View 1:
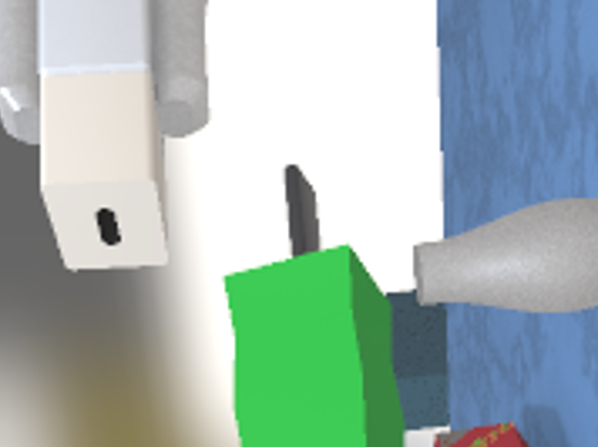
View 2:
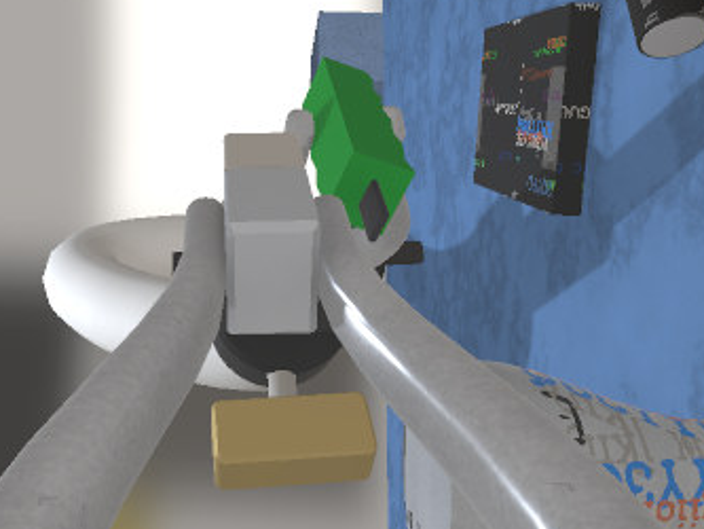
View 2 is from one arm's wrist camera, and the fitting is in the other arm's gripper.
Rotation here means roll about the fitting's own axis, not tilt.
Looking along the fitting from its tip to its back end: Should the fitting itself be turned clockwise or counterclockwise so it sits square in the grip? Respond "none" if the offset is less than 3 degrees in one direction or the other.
counterclockwise
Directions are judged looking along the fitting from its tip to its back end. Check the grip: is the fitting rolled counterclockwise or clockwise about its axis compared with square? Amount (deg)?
clockwise, 21 degrees
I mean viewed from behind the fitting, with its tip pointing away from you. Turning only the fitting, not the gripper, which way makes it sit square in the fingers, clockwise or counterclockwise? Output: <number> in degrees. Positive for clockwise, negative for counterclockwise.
21
